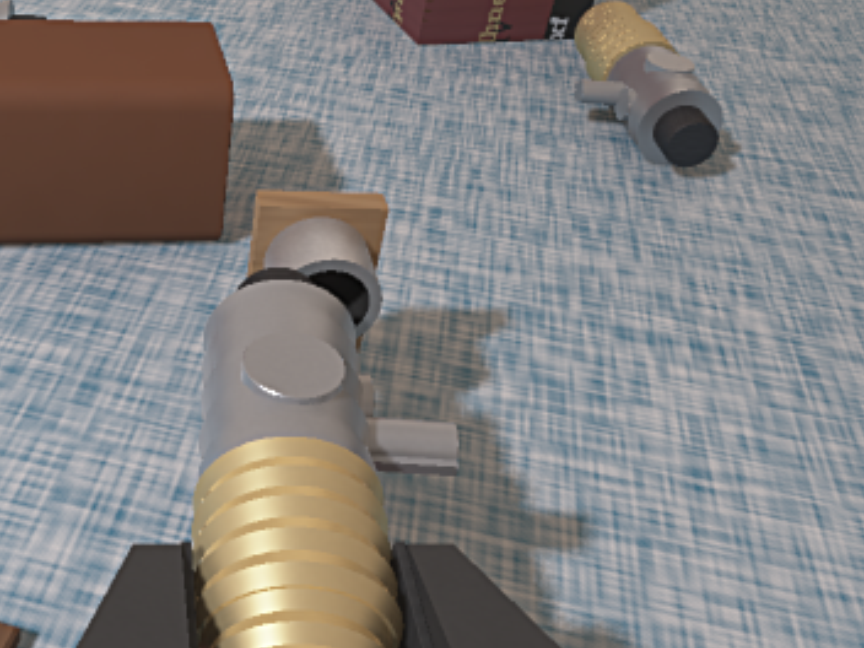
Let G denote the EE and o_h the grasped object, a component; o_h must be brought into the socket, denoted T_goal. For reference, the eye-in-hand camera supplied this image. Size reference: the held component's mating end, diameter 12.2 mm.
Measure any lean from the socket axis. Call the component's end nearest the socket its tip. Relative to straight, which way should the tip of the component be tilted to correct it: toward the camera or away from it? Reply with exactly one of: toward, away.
toward
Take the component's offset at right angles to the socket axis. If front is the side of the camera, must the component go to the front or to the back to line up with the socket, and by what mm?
To the back, 7.1 mm.
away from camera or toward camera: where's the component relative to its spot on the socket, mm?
toward camera, 7.1 mm
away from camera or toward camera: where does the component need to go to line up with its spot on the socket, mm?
away from camera, 7.1 mm
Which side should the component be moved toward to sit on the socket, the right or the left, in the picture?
right
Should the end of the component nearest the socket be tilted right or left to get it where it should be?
left
